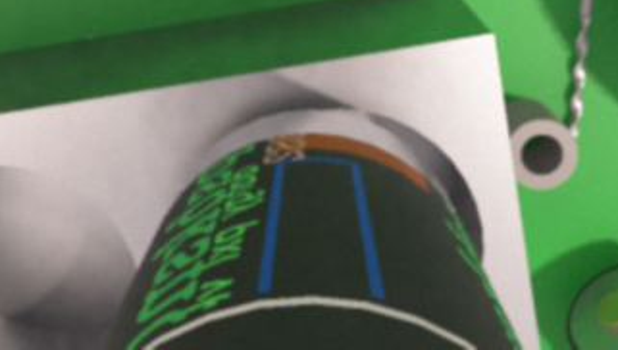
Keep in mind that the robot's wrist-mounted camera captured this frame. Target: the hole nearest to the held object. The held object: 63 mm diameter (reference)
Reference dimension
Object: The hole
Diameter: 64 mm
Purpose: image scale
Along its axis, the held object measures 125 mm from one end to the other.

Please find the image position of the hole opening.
(338, 249)
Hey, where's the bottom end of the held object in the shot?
(311, 259)
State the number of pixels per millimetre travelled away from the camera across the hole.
4.3
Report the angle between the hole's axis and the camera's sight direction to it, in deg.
31
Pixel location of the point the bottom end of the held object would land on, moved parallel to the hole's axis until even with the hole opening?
(310, 236)
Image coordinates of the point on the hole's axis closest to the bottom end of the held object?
(340, 273)
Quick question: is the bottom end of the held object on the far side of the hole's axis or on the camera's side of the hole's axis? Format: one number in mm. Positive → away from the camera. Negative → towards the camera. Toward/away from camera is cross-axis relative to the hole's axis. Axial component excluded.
-3.2
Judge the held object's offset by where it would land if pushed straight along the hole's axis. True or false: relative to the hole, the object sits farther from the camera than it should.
False
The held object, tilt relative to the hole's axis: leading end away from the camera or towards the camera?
away
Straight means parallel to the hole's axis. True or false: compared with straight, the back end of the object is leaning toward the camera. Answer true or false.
true
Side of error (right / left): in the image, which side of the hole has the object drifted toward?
Left
